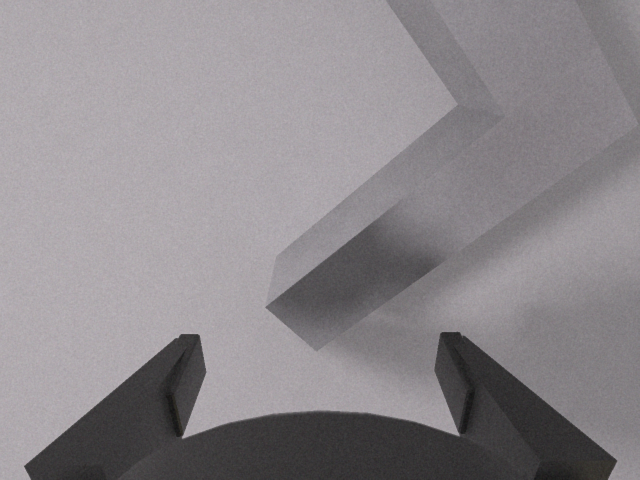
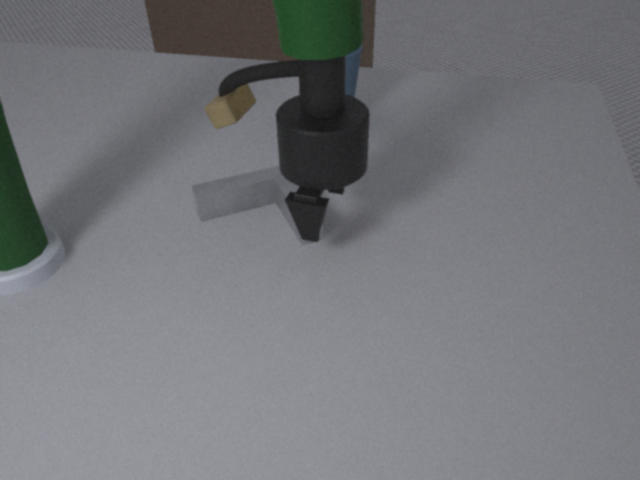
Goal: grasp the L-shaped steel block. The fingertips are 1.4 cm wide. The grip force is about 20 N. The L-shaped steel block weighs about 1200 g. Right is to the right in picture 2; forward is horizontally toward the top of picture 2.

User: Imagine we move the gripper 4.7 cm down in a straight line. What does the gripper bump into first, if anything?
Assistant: The table
